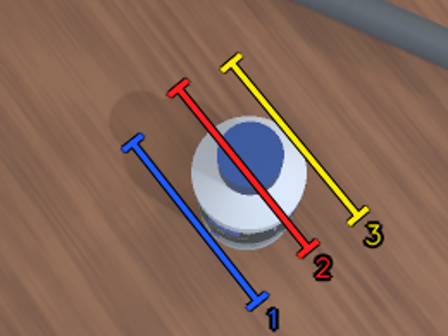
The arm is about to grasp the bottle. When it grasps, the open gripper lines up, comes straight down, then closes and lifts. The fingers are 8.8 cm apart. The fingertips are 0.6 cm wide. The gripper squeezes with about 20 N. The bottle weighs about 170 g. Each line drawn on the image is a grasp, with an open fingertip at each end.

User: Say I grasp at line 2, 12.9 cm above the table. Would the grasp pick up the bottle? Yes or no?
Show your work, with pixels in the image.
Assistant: Open fingertips: (178, 88) and (308, 248)
Way in: clear.
The fingers overlap it by 0.8 cm from their tips.
Width at the pads: 2.7 cm
Once gripped, the pads press on it about 10° from head-on.
Weight: about 170 g
Center of mass: (248, 185), 0.5 cm horizontally from the middle of where it's gripped
The pads can hold that.
Answer: Yes
